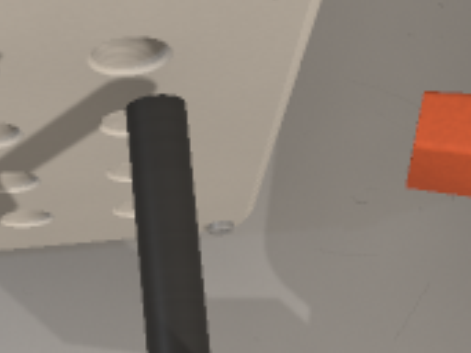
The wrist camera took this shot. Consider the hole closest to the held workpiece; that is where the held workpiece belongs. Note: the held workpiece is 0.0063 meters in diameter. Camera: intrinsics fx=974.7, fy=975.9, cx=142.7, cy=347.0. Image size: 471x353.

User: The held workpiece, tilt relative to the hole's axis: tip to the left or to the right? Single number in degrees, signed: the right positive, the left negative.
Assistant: 0

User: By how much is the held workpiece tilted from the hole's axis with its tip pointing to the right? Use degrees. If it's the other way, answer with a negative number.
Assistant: 0

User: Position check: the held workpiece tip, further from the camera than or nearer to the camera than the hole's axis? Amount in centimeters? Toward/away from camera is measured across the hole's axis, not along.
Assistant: 0.4 cm further

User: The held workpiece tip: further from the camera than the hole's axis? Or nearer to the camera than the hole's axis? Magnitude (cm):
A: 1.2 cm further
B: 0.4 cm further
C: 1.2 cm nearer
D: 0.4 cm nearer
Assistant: B
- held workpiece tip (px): (155, 106)
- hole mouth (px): (129, 57)
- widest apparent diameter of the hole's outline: 76 px
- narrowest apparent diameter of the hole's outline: 34 px
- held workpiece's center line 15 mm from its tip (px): (168, 246)
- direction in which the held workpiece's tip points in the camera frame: [-0.09, -0.98, 0.15]
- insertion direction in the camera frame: [-0.09, -0.98, 0.15]
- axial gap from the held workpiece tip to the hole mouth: 0.4 cm
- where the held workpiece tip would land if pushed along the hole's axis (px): (152, 73)
